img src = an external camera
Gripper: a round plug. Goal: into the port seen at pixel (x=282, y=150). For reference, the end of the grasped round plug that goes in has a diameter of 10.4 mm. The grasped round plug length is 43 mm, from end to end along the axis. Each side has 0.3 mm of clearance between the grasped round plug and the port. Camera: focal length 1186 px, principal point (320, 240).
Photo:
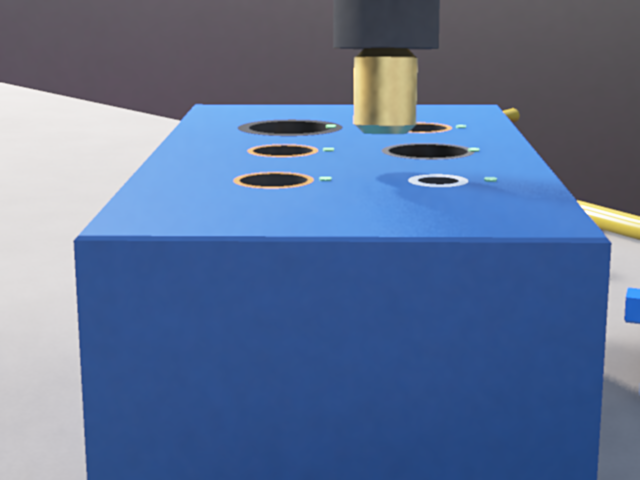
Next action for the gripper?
Swing the round plug's tail end 7° to the near side, pivoting on its bottom. Move the round plug 17.7 mm left and 18.1 mm to the far side. Then slide it straight in.
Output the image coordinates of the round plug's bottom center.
(384, 133)
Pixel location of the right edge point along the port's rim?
(313, 150)
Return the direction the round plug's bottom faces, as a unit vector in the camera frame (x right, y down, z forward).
[-0.01, 0.99, 0.13]
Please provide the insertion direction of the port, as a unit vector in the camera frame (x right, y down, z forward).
[0.00, 0.97, 0.25]
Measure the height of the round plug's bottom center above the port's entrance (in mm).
6.2
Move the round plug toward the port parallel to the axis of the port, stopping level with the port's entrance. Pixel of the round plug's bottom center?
(384, 170)
